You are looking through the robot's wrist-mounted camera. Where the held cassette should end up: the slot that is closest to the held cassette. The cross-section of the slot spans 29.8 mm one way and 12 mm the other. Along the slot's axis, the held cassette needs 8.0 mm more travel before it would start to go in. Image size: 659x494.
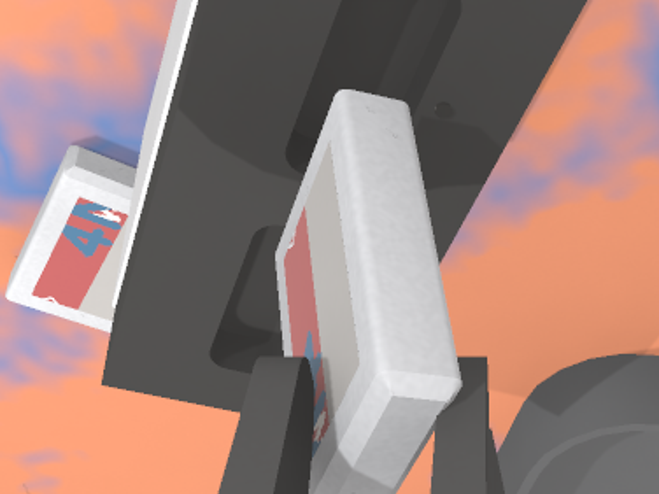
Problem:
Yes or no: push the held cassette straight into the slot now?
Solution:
No. Swing the held cassette's back end 7 deg left, pivoting on its tip. Move the held cassette 3.1 mm right and 6.2 mm closer to the camera. Then push it straight in.
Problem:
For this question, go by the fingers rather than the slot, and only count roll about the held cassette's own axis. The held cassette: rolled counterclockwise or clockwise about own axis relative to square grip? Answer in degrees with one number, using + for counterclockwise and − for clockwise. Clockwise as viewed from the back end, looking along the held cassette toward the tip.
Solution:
-24
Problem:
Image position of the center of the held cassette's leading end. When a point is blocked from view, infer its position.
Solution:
(337,176)
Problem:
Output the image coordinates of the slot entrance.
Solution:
(368,85)
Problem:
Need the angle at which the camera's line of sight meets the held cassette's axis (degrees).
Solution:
43
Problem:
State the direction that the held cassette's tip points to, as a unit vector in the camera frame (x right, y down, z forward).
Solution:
[-0.18, -0.81, 0.56]
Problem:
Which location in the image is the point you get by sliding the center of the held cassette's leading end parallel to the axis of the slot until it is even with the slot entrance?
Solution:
(339,128)
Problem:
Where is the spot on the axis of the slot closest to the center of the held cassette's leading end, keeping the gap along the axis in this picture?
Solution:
(367,133)
